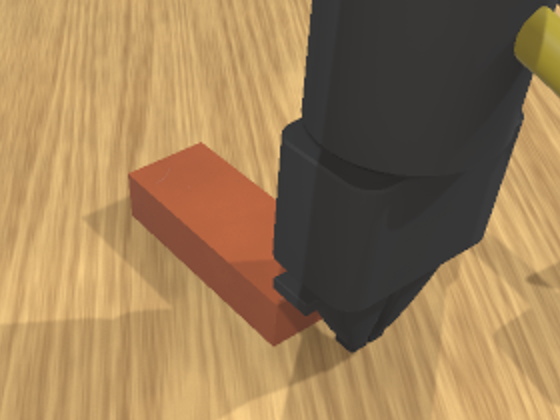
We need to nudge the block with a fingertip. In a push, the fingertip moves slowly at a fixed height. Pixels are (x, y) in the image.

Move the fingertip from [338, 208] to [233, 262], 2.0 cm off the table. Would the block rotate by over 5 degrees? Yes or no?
Yes
